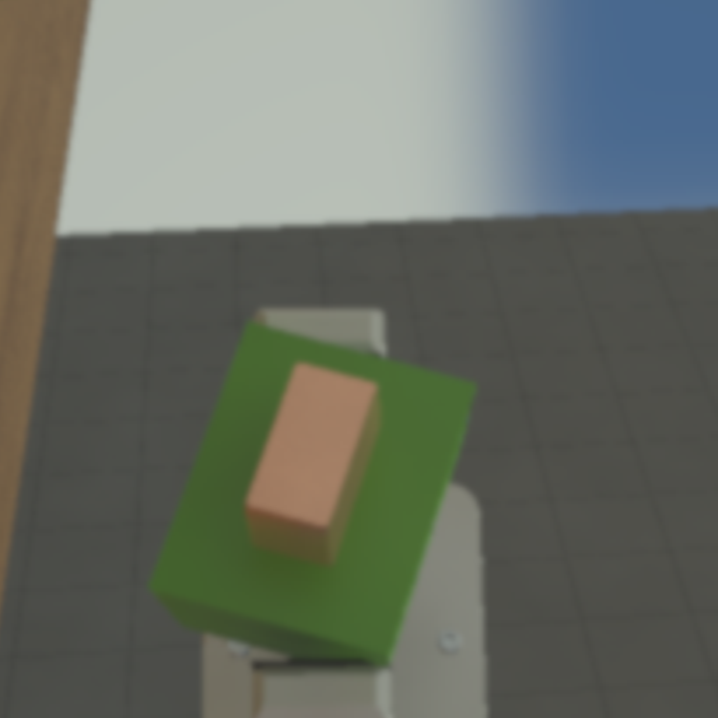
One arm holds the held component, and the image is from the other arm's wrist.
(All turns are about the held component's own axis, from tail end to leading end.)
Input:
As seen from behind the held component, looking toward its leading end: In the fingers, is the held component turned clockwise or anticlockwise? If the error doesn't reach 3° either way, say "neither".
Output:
Anticlockwise

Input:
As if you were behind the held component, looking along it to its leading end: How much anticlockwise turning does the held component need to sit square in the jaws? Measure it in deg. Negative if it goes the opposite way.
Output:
-18

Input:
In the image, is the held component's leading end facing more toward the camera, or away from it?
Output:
Toward

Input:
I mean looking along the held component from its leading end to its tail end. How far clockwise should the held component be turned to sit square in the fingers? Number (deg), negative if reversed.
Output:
-18
